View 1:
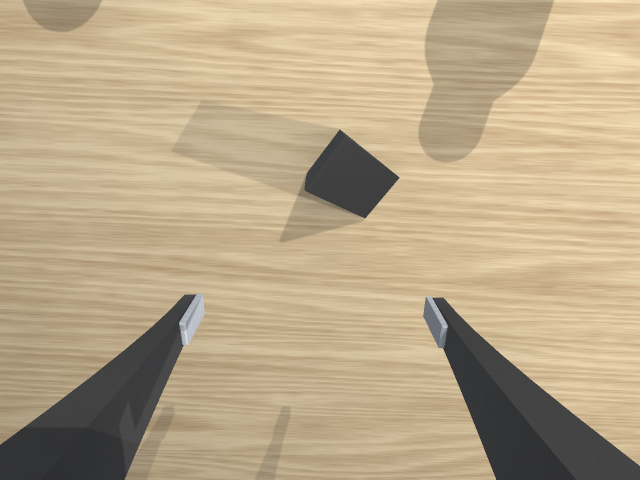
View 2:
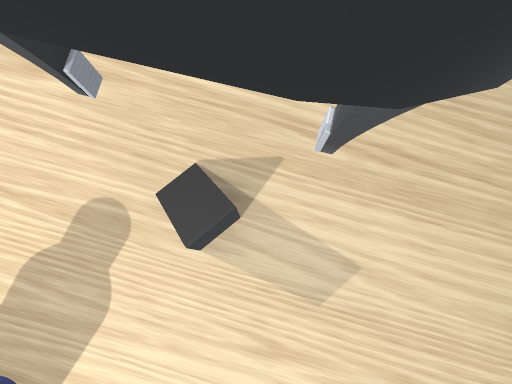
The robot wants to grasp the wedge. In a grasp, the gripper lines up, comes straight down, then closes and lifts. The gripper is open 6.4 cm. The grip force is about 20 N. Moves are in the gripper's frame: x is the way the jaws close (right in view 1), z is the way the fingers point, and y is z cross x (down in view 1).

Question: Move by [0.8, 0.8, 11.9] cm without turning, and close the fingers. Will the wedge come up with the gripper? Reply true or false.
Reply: false

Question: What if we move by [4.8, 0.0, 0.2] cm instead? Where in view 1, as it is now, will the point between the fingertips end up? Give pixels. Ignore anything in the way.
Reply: [476, 302]

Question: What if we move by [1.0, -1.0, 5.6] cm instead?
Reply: [338, 215]
